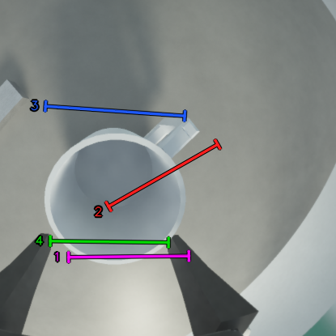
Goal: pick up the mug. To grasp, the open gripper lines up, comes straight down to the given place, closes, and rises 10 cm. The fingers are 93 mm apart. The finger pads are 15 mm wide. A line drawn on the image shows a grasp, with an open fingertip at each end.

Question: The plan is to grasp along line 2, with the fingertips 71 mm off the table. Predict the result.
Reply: It's held firmly, and lifts cleanly.
